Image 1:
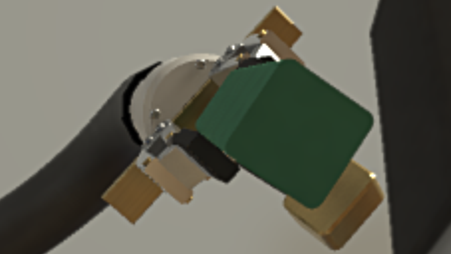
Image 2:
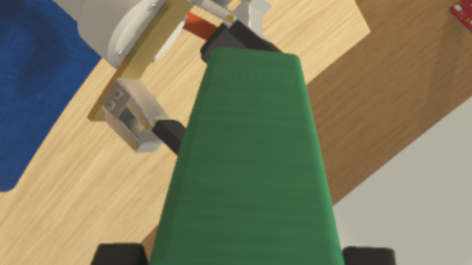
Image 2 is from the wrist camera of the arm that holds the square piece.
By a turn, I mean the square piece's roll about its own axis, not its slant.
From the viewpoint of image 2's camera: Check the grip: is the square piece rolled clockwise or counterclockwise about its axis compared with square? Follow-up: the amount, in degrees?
8° clockwise
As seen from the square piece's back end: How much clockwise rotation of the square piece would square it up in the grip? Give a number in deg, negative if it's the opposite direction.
-8
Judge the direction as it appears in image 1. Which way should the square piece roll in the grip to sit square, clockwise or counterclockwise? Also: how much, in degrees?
8° clockwise
